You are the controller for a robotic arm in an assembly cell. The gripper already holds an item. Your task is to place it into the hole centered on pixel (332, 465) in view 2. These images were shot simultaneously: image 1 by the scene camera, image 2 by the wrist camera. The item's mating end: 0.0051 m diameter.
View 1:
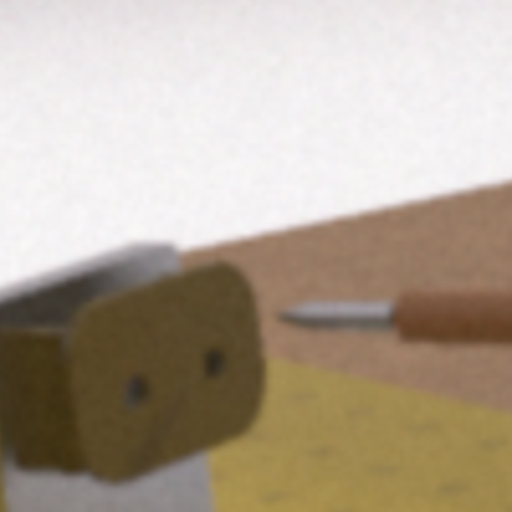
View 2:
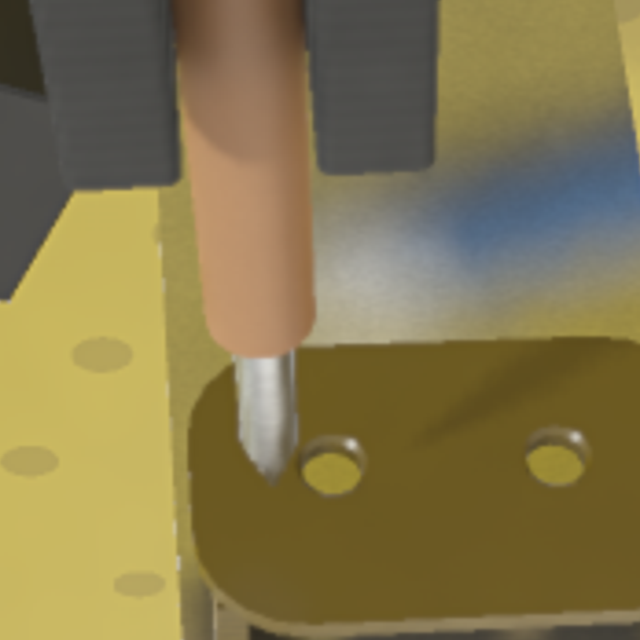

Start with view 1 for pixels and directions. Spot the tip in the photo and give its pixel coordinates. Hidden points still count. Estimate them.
[274, 316]
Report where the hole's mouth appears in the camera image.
[215, 364]
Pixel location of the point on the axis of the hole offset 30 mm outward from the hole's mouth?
[356, 369]
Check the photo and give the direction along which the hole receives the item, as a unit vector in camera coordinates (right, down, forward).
[-0.69, 0.03, 0.73]
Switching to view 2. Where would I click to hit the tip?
[273, 482]
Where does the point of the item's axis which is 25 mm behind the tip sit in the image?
[261, 326]
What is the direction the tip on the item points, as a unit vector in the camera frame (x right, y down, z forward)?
[-0.01, 0.45, 0.89]
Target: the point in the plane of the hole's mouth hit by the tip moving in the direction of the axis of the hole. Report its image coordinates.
[271, 532]
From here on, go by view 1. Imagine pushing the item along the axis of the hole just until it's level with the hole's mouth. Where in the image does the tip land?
[232, 315]
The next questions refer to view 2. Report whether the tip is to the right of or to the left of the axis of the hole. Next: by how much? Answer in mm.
Left, 6 mm
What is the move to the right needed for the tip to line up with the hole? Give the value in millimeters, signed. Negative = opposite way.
6
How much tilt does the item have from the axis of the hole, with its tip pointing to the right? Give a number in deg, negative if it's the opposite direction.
3
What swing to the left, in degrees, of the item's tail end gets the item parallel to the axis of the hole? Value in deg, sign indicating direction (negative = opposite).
-3
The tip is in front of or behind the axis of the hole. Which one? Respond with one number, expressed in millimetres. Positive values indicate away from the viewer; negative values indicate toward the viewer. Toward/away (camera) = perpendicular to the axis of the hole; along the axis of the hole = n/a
-8
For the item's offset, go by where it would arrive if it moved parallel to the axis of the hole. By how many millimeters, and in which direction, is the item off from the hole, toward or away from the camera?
8 mm toward the camera
